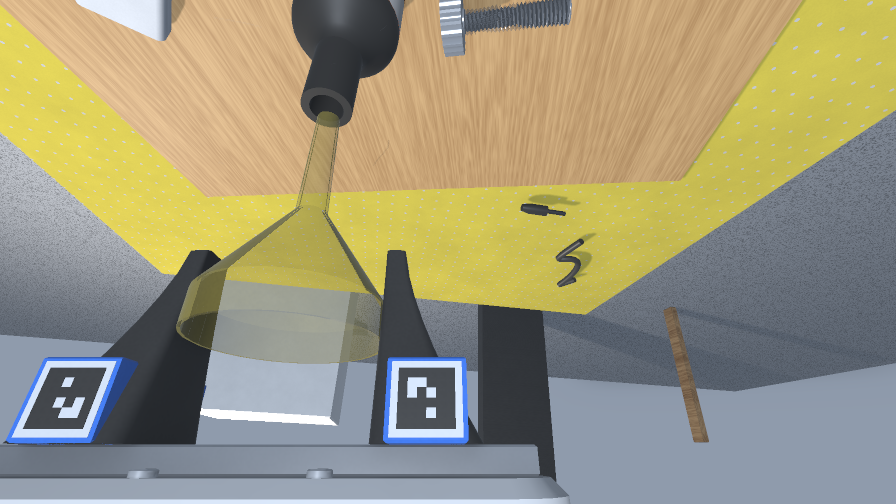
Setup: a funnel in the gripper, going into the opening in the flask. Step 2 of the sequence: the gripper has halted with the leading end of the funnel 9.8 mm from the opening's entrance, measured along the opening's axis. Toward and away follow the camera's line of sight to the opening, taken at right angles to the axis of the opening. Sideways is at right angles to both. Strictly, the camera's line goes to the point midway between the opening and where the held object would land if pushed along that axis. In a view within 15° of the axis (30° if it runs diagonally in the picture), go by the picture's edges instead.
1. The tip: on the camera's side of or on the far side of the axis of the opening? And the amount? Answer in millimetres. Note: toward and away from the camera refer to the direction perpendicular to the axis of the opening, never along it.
Camera's side, 5.0 mm
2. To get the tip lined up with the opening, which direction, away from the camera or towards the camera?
Away
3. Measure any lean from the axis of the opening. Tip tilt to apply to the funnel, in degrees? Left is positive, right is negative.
-2°
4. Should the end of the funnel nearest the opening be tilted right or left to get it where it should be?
right
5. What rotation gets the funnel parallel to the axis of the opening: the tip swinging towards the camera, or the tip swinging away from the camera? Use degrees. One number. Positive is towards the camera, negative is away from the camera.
1
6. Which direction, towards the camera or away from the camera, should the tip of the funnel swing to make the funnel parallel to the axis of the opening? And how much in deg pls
Towards, 1°
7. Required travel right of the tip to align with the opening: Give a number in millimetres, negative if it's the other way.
-1.6
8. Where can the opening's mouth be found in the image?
(326, 108)
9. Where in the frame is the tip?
(328, 119)
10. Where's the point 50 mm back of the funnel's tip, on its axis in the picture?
(306, 239)
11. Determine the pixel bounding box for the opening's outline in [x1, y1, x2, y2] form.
[309, 94, 343, 121]
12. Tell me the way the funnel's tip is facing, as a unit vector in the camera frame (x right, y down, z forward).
[0.00, -0.88, 0.47]
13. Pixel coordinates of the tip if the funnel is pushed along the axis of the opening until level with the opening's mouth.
(333, 100)
